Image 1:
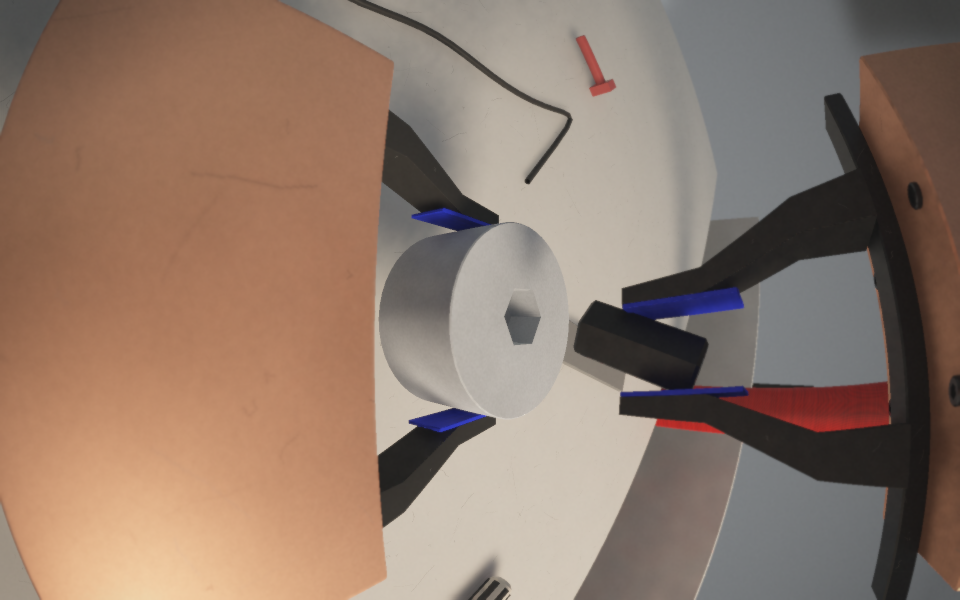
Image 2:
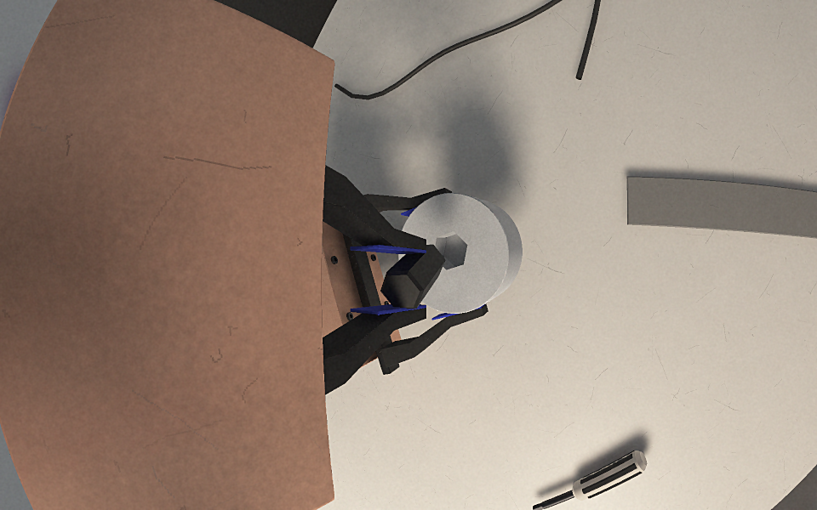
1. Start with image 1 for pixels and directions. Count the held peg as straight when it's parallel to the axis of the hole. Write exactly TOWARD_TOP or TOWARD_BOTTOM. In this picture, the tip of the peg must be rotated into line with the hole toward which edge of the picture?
TOWARD_BOTTOM
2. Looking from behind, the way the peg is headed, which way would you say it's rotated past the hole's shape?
Clockwise.
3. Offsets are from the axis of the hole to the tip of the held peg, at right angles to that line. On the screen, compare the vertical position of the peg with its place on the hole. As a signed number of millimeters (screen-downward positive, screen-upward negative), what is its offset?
+3 mm
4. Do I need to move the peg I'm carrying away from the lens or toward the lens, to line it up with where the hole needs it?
I need to move it away from the lens.
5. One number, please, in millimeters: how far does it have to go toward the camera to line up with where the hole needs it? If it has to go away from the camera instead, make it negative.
-2 mm
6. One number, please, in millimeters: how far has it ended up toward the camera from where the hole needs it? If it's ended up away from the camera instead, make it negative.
+2 mm
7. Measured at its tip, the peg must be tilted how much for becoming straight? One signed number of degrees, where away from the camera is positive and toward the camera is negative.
+5°
